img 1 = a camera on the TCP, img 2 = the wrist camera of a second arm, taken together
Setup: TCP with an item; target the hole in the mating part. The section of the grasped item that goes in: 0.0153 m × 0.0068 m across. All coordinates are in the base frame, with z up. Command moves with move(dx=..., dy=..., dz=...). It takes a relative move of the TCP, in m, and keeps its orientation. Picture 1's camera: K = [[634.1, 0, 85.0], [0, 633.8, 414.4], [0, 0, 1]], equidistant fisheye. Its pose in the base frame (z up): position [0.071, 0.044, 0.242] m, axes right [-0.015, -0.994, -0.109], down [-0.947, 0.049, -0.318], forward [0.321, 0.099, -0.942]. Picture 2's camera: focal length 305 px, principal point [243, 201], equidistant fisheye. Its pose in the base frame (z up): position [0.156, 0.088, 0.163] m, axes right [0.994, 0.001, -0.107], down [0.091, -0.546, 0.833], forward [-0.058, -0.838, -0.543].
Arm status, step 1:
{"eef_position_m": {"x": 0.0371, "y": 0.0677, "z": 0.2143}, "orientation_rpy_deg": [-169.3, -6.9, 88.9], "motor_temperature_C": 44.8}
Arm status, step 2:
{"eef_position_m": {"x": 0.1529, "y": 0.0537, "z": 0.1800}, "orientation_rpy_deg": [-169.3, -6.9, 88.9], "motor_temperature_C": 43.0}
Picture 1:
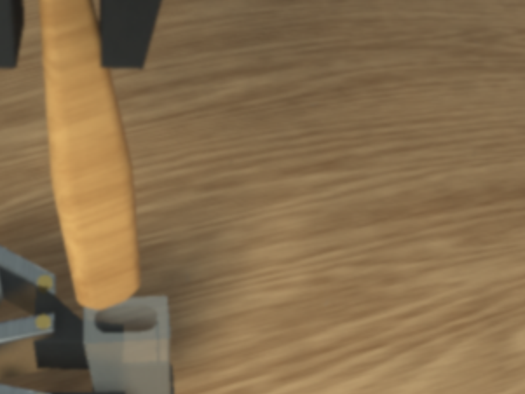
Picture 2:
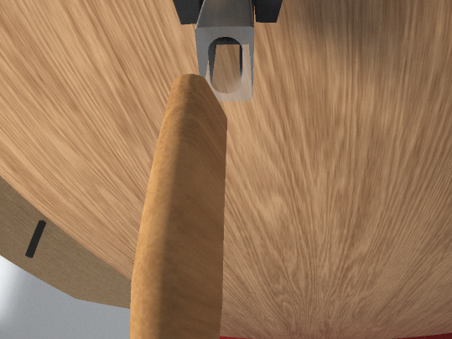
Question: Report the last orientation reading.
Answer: [-169.3, -6.9, 88.9]
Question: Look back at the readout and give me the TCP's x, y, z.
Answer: {"x": 0.1529, "y": 0.0537, "z": 0.1800}
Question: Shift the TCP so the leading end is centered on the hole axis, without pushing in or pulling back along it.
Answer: move(dx=0.0040, dy=-0.0030, dz=-0.0005)
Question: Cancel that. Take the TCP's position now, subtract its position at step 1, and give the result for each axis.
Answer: {"x": 0.1158, "y": -0.0140, "z": -0.0343}
